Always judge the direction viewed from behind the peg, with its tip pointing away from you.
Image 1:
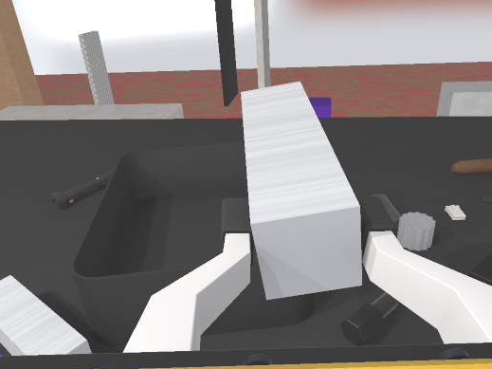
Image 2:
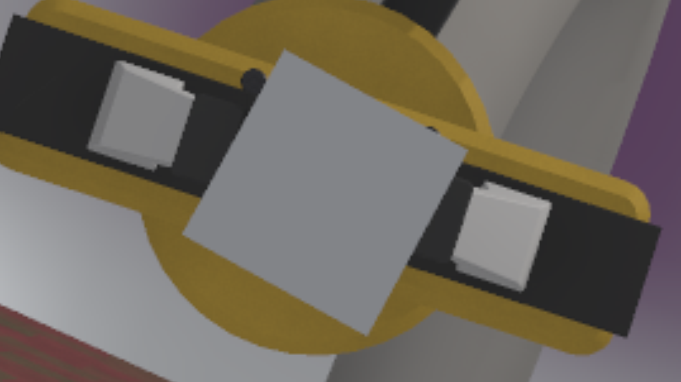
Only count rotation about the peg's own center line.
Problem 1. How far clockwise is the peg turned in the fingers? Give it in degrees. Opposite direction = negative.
-11
